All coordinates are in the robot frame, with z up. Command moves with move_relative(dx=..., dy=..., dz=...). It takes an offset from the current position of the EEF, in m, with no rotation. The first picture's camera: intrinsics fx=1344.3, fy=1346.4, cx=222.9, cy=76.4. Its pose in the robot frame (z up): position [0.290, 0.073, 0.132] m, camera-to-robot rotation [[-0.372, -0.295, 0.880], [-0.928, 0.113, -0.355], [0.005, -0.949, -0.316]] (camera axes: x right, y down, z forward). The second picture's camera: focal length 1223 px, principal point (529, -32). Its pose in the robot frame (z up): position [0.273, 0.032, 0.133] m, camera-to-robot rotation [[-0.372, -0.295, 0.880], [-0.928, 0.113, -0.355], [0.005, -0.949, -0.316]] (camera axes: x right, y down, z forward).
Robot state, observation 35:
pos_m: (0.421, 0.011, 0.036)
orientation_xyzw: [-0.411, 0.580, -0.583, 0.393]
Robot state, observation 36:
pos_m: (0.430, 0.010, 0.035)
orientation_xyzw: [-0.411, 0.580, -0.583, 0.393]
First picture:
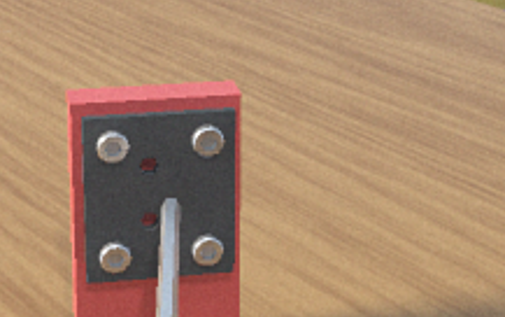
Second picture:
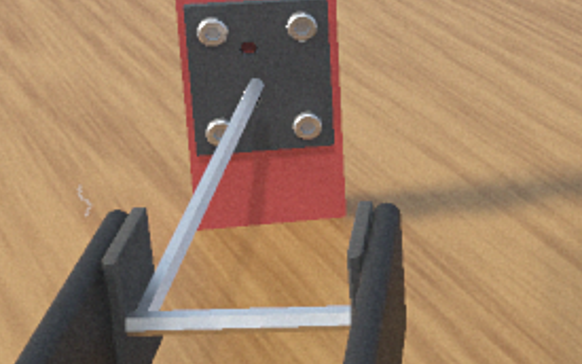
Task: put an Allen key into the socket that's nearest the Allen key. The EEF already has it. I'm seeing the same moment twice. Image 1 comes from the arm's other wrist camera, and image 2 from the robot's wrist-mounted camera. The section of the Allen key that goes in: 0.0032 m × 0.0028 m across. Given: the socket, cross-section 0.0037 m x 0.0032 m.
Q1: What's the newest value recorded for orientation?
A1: [-0.411, 0.580, -0.583, 0.393]
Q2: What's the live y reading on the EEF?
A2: 0.010 m
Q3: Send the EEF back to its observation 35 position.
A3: move_relative(dx=-0.009, dy=0.001, dz=0.001)
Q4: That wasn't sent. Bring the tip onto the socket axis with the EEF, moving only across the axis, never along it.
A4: move_relative(dx=0.000, dy=0.002, dz=0.001)
